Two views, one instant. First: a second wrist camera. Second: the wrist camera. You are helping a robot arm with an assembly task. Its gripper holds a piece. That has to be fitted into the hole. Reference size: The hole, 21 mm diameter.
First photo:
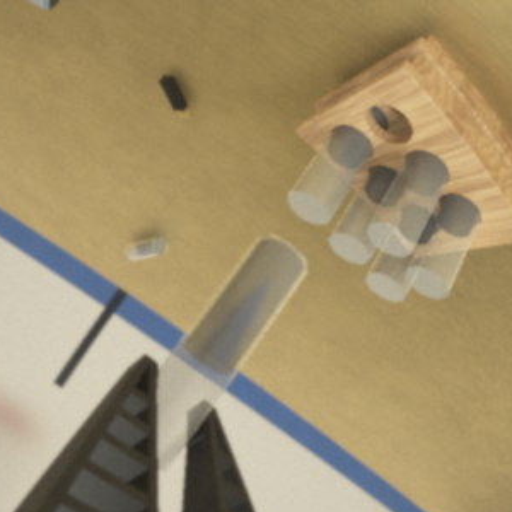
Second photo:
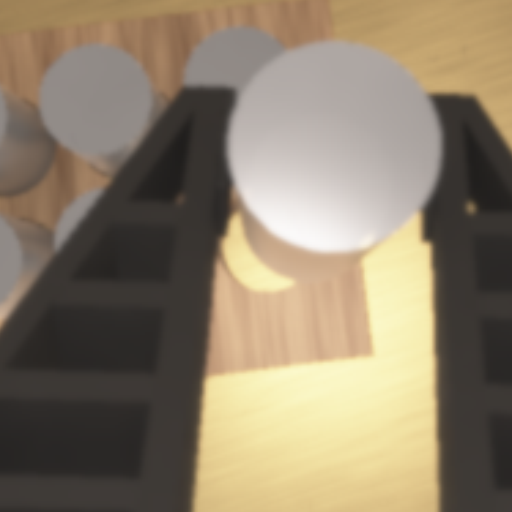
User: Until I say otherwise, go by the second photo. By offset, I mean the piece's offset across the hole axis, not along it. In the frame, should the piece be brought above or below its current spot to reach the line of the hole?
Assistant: Above

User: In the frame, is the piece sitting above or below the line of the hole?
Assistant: Below

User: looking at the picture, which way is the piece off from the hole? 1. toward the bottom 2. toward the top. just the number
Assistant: 1

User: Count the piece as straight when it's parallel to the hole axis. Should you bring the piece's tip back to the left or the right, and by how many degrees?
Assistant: The right, 2°

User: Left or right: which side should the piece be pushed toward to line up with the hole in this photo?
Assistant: left

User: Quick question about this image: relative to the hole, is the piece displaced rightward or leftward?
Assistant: It's displaced rightward.
